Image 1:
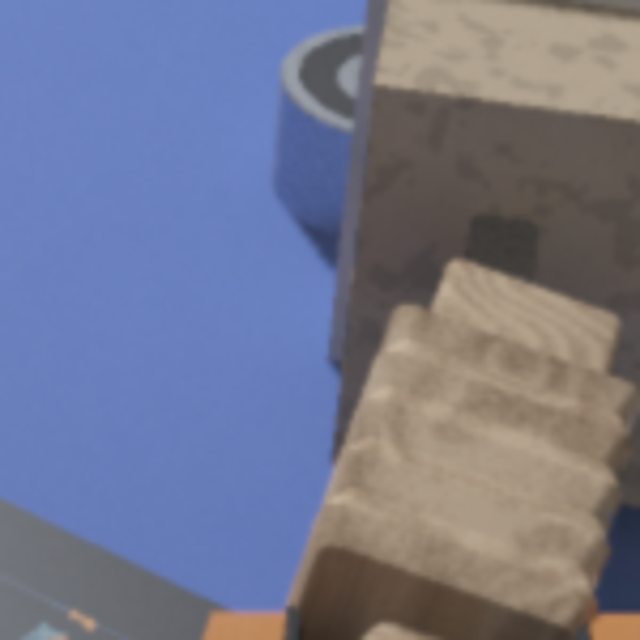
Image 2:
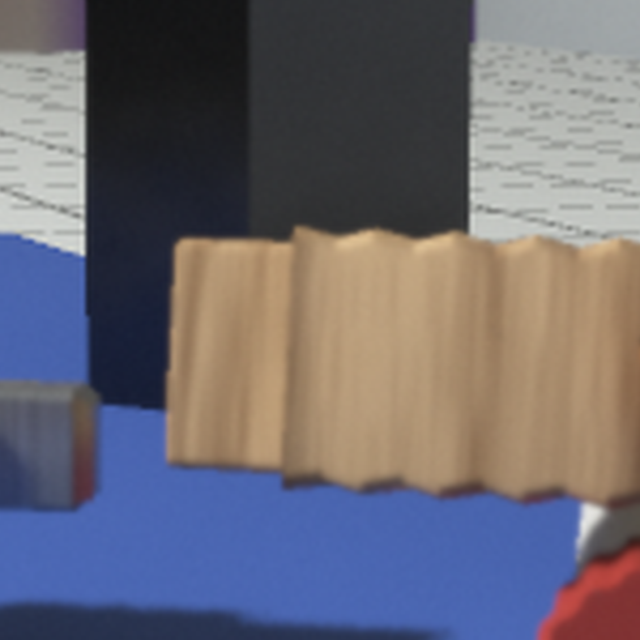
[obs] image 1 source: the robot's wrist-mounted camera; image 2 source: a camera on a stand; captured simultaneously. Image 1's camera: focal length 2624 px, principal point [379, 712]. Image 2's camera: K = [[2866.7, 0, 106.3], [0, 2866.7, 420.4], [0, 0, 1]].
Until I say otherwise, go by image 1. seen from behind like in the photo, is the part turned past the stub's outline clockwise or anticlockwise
clockwise
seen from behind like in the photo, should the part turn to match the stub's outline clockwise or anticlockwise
anticlockwise
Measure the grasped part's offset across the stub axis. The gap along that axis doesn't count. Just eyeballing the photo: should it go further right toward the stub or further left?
It should go further left.
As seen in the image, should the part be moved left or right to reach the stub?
Left
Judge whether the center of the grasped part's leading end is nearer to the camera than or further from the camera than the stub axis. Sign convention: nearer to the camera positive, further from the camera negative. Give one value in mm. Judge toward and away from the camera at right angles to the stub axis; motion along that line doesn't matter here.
+8.0
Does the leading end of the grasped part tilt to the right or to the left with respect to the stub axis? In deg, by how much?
6° right
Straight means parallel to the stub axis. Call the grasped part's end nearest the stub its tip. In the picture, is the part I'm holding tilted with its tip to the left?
No
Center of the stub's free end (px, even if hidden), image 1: [483, 406]
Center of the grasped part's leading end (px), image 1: [502, 381]
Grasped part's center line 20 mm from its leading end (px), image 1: [458, 526]
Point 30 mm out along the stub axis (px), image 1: [462, 630]
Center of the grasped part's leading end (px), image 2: [193, 354]
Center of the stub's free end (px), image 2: [96, 447]
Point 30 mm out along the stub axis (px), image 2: [453, 460]
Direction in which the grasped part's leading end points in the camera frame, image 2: [-0.95, -0.05, 0.31]
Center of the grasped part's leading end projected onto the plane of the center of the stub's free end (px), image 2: [98, 351]
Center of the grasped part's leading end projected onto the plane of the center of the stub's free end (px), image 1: [507, 325]
